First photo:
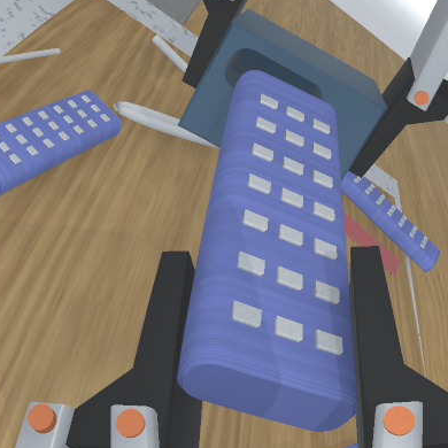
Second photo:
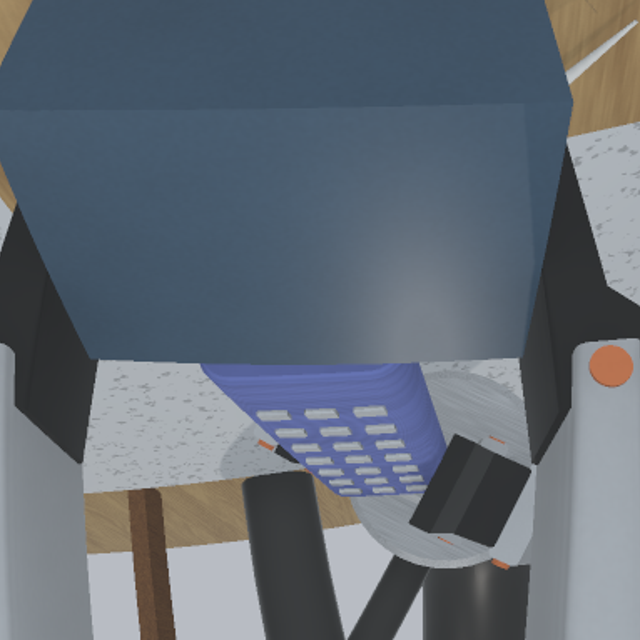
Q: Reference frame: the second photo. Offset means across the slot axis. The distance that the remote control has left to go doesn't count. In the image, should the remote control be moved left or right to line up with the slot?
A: Left
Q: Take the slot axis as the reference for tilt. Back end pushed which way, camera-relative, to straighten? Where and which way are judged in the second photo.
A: Toward the camera.
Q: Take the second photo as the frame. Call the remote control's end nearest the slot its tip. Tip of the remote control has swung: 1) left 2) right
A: 1
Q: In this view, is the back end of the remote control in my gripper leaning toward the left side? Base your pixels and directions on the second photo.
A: No
